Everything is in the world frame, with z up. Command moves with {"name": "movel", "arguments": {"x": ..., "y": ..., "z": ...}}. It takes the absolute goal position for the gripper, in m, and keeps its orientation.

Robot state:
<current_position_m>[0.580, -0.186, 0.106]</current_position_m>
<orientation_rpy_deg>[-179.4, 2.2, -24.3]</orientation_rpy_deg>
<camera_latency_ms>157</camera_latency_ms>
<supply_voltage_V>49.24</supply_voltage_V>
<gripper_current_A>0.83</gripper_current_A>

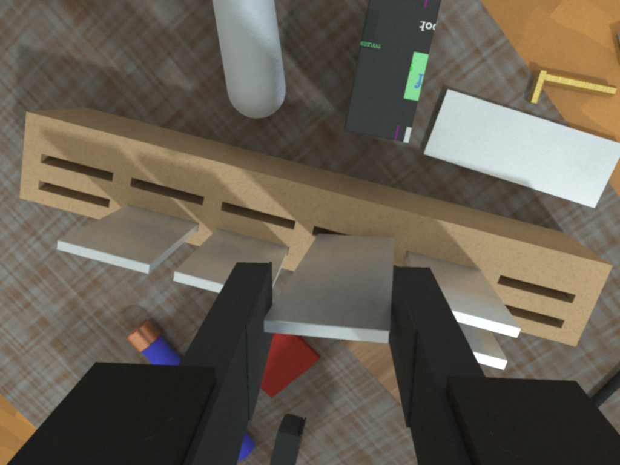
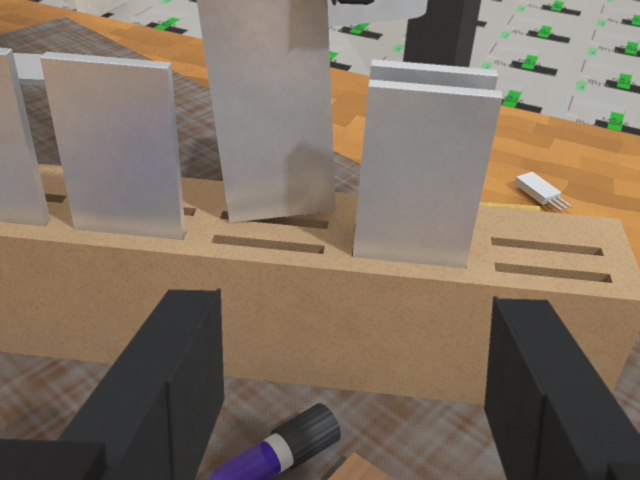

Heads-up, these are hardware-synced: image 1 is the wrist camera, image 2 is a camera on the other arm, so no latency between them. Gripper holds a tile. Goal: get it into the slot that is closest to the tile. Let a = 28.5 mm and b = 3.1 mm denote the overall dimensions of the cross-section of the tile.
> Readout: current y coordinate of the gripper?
-0.186

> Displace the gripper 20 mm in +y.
{"name": "movel", "arguments": {"x": 0.580, "y": -0.166, "z": 0.106}}
